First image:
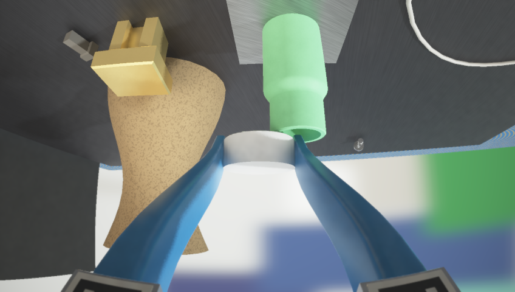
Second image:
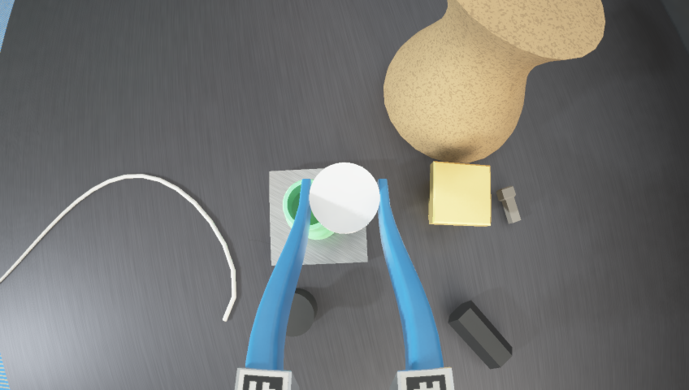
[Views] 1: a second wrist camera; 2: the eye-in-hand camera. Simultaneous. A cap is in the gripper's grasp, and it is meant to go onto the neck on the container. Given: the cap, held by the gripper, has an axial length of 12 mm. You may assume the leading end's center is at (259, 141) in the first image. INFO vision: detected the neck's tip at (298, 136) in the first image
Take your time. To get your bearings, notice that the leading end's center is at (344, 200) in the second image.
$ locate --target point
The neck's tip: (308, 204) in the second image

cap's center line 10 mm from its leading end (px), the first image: (259, 163)
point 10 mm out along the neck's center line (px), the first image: (299, 158)
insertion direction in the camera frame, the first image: [-0.01, -0.97, 0.26]
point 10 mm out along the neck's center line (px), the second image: (305, 201)
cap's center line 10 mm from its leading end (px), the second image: (344, 197)
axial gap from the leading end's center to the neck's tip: 2 mm
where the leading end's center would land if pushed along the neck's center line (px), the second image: (344, 201)
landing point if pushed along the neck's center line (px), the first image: (258, 137)

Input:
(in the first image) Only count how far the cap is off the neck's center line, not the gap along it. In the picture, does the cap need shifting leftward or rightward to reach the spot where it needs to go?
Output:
It needs shifting rightward.

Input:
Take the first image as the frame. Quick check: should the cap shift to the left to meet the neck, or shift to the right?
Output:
It should shift to the right.

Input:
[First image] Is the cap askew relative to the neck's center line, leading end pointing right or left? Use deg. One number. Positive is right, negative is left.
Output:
0

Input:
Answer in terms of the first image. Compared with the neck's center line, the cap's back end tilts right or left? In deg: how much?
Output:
0°
